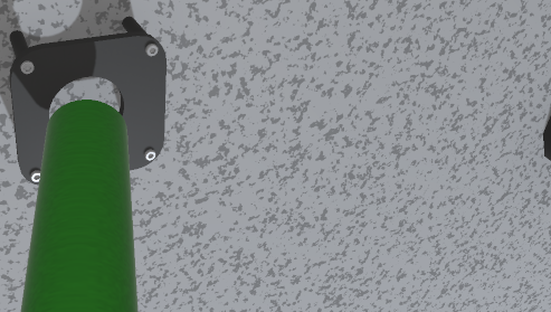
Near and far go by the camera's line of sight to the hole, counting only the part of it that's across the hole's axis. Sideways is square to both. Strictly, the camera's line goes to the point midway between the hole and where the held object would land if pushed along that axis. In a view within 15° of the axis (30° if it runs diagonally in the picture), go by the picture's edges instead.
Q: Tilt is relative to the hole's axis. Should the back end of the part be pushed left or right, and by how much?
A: Right, 16°
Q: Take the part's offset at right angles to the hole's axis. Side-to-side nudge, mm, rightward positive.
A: 2.4 mm
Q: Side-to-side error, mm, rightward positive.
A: -2.4 mm
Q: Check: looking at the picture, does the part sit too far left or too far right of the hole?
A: Too far left
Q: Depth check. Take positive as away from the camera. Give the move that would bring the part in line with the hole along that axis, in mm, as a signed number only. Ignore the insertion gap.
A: +1.4
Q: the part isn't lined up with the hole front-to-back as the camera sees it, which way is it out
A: forward, toward the camera
